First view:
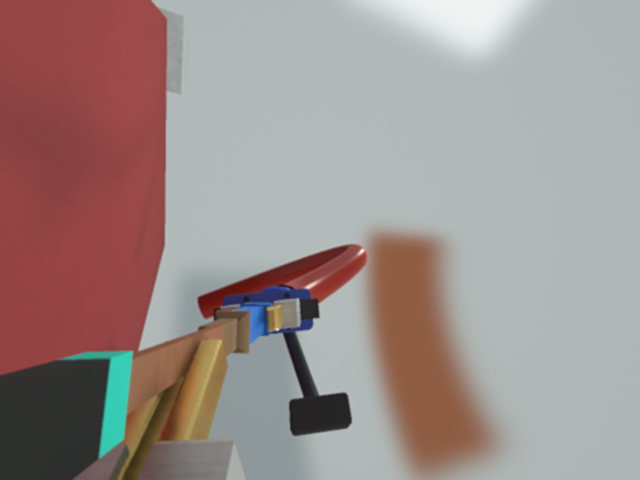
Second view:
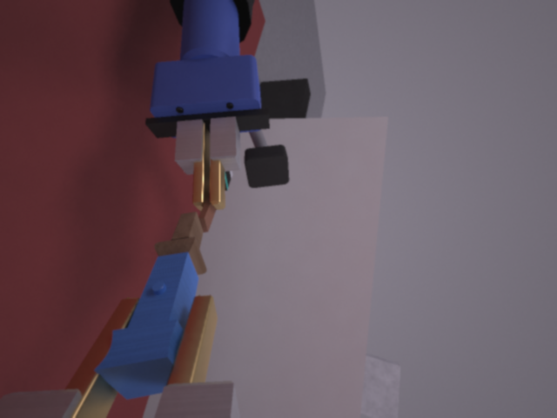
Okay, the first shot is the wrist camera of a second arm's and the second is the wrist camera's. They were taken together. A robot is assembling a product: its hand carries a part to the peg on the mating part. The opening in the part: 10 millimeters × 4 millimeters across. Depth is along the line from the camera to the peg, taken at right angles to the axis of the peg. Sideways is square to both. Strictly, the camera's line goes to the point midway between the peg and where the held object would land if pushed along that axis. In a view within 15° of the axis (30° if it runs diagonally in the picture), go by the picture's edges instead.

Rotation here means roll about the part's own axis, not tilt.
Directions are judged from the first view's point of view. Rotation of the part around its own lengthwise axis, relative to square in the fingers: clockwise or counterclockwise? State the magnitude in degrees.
5.4° clockwise
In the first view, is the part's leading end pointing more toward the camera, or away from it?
Toward
